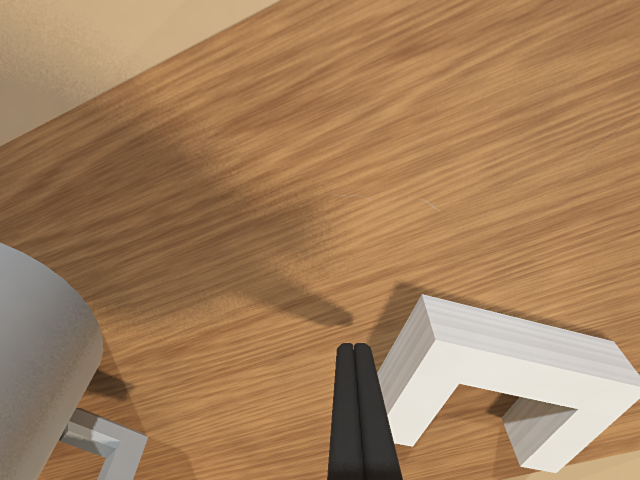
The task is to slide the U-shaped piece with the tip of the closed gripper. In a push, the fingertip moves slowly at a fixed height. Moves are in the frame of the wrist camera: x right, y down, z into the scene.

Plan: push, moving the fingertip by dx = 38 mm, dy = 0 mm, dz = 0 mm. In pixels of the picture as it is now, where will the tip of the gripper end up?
(463, 348)

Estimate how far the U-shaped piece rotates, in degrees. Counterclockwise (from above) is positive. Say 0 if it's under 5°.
-11

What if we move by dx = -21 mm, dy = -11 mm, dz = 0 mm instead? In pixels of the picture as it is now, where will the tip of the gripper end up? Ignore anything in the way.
(291, 317)
